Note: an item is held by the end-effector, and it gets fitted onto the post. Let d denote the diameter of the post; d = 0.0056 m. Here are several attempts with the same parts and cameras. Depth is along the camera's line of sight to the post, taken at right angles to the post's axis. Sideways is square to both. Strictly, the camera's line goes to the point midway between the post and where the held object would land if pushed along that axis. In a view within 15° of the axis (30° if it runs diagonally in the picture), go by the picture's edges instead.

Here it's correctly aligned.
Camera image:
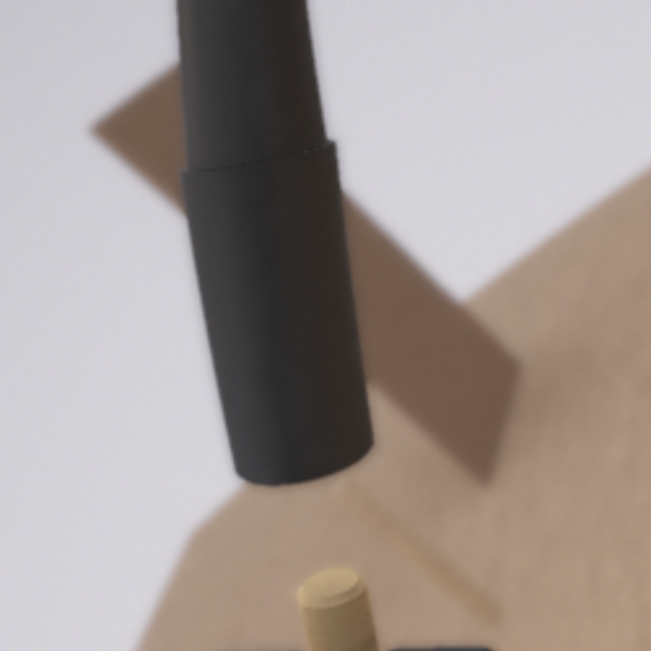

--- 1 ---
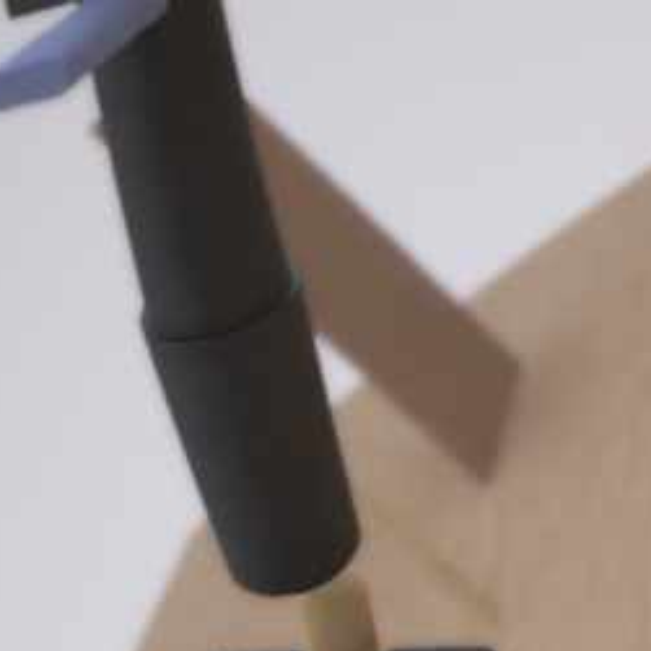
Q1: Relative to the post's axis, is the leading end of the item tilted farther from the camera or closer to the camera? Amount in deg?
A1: farther, 15 degrees

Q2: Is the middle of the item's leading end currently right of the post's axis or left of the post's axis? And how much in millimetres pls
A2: left, 2 mm

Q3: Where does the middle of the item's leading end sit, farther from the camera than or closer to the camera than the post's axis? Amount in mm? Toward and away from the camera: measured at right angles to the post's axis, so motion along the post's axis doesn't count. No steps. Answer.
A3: 0 mm
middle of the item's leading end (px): [294, 548]
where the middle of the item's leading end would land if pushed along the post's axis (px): [303, 590]

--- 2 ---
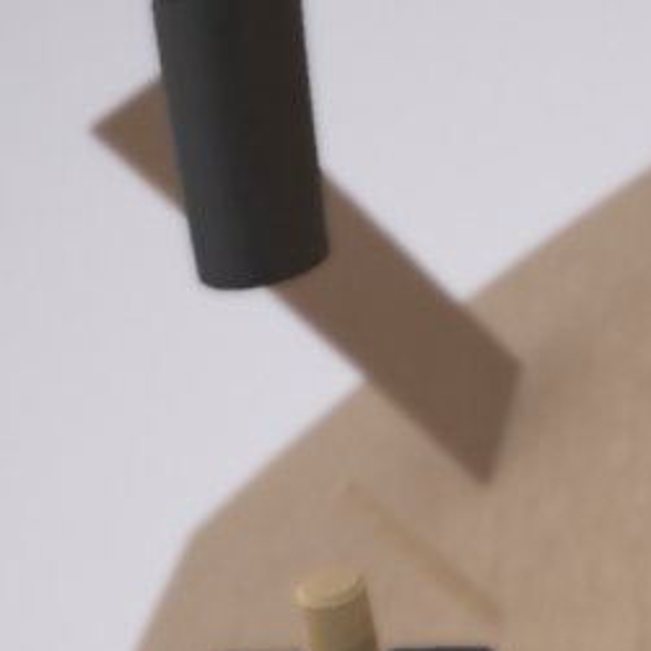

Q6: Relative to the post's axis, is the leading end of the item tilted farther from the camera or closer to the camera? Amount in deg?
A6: farther, 9 degrees

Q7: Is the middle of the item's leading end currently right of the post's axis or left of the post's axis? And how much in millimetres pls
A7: left, 1 mm

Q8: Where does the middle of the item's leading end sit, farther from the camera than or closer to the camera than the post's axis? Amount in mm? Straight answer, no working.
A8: farther, 11 mm
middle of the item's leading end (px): [264, 265]
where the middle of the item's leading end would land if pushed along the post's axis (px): [311, 526]

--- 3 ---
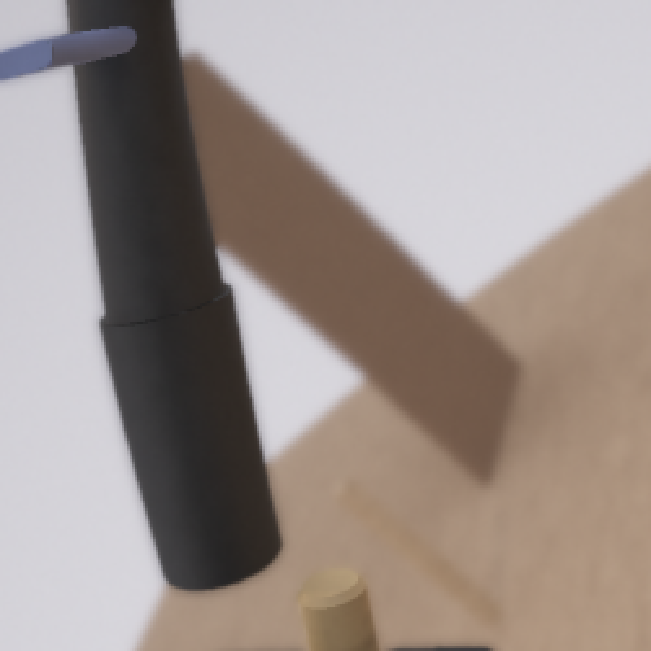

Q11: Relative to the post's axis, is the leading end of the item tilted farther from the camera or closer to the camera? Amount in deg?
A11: 0 degrees

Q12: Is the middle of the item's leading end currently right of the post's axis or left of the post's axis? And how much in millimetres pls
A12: left, 8 mm

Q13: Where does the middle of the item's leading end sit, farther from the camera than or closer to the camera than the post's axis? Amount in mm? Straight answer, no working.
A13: farther, 8 mm
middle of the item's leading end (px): [223, 561]
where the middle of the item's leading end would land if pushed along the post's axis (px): [223, 562]

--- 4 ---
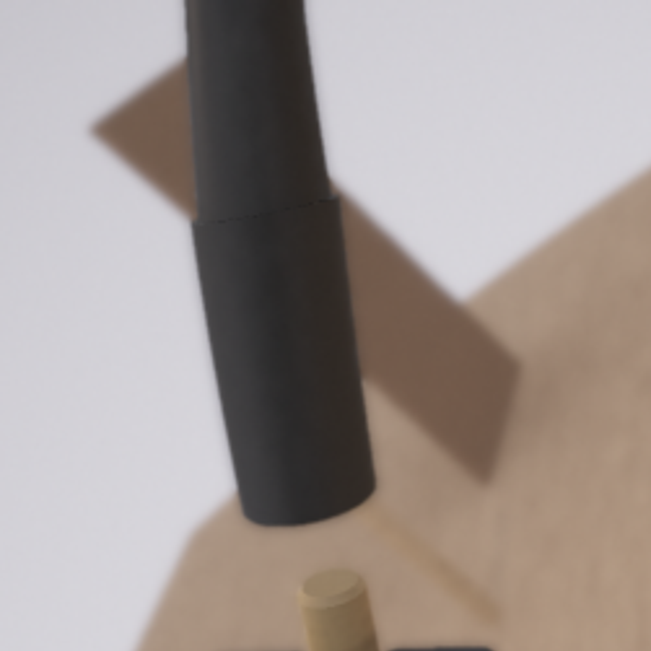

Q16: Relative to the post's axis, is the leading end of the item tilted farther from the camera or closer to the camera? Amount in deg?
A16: closer, 3 degrees

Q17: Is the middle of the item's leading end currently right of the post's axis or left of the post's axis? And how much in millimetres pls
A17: 0 mm

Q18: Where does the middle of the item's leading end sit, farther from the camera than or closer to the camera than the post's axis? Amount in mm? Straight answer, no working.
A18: farther, 1 mm
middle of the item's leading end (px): [309, 500]
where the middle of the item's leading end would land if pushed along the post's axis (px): [325, 575]

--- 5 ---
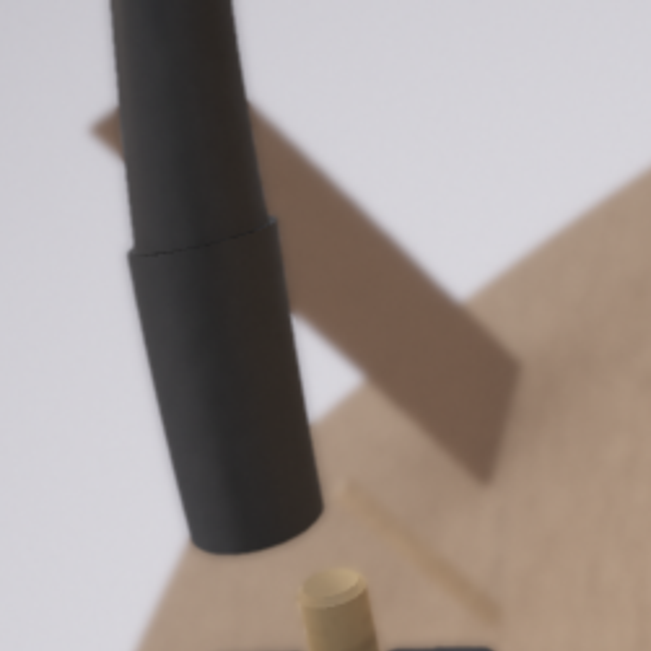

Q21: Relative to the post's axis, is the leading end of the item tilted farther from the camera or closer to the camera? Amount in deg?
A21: 0 degrees

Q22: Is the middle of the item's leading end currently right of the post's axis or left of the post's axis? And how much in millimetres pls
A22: left, 4 mm
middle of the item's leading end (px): [257, 523]
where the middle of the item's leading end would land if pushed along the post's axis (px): [273, 589]

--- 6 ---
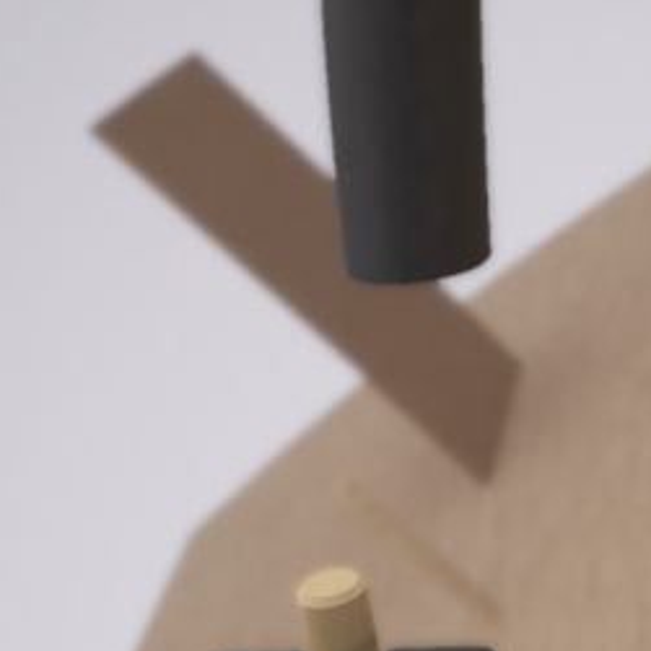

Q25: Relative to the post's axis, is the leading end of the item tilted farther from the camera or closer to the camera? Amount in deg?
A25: farther, 3 degrees

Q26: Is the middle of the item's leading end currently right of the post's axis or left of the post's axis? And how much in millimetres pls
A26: right, 10 mm

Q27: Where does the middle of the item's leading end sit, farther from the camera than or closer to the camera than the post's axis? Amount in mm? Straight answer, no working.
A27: farther, 3 mm
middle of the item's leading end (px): [418, 264]
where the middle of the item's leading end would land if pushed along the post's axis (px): [451, 541]

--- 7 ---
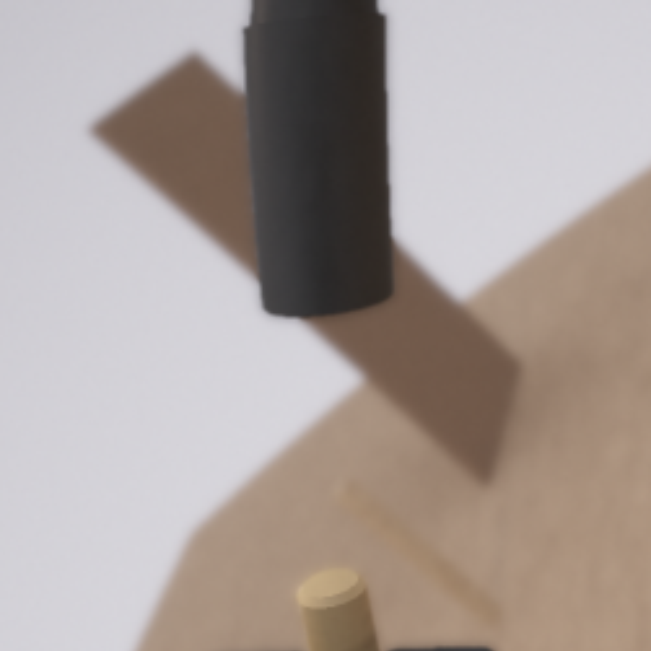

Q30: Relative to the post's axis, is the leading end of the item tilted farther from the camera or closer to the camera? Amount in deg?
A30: closer, 1 degree

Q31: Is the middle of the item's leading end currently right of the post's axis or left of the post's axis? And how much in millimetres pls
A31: right, 4 mm

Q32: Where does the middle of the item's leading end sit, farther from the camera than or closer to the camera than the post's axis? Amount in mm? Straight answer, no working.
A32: farther, 10 mm
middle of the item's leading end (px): [328, 301]
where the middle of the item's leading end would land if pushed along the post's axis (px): [362, 519]
